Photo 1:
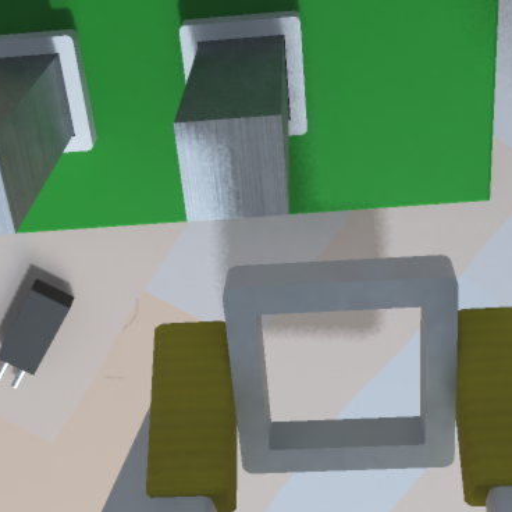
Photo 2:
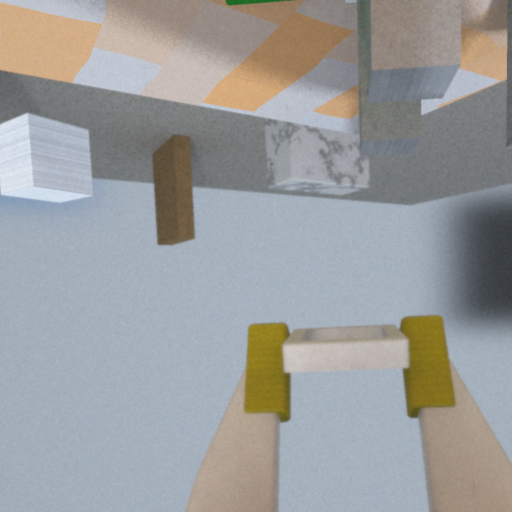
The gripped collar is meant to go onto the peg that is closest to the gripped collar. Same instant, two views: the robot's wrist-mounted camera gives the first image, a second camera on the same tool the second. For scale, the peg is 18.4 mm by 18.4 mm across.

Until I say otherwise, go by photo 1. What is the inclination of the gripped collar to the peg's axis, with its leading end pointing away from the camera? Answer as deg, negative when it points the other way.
1
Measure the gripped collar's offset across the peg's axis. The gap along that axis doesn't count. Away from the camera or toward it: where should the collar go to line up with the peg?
Toward it
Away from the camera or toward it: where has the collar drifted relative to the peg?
Away from it
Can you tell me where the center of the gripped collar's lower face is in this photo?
[342, 355]
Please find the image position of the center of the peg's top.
[232, 170]
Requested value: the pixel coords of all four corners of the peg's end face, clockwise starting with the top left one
[173, 123], [281, 114], [289, 214], [187, 221]
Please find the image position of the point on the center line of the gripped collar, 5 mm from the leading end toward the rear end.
[343, 377]
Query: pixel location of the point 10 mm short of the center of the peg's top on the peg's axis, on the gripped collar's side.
[229, 192]
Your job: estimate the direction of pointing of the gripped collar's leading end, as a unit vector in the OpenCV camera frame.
[0.05, -0.50, 0.87]
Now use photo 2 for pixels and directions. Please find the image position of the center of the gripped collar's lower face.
[344, 333]
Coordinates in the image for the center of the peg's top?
[409, 85]
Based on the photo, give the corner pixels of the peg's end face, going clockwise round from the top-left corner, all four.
[371, 70], [461, 64], [442, 98], [367, 102]
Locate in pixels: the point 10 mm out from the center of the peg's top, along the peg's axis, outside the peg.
[410, 130]
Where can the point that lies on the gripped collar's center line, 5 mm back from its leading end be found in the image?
[345, 354]
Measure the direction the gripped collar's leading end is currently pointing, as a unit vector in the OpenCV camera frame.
[-0.06, -0.99, -0.12]
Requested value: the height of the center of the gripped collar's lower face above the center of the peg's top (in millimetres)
56.1 mm
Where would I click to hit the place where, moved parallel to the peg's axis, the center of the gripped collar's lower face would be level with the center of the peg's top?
[338, 83]
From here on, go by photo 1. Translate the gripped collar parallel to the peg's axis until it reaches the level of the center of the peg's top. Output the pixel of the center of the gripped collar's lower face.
[326, 183]
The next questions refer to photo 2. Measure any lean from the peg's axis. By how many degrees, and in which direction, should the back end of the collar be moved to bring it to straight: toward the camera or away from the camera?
2°, toward the camera
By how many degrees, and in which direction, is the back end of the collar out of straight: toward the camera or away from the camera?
2°, away from the camera
